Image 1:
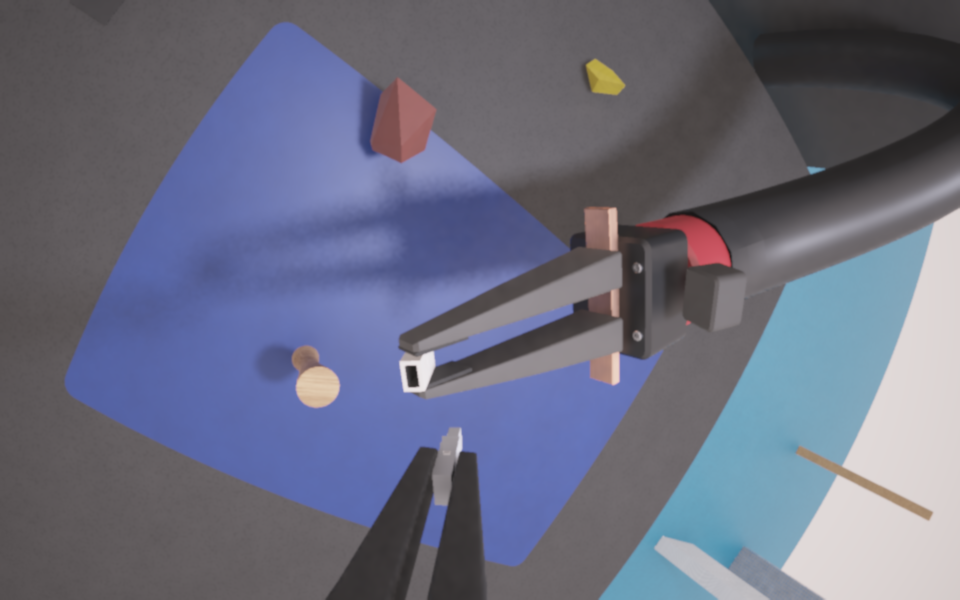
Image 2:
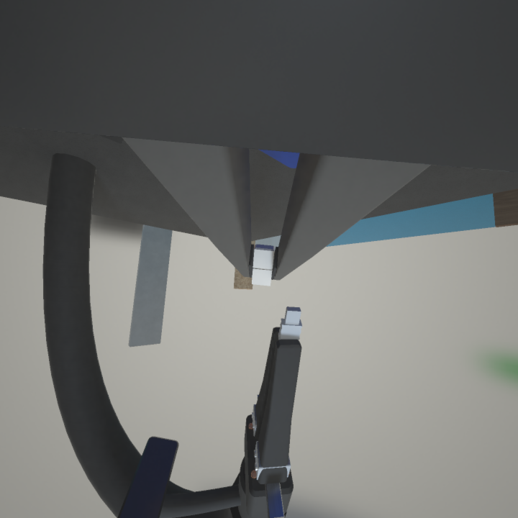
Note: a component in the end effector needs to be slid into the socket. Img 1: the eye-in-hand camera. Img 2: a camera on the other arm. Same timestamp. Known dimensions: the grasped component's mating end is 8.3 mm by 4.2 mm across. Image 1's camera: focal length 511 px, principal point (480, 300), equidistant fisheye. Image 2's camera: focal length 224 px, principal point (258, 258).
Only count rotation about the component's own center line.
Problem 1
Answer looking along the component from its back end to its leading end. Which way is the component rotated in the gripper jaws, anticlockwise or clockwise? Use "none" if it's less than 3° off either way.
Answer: anticlockwise
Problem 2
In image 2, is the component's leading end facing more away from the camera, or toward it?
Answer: toward
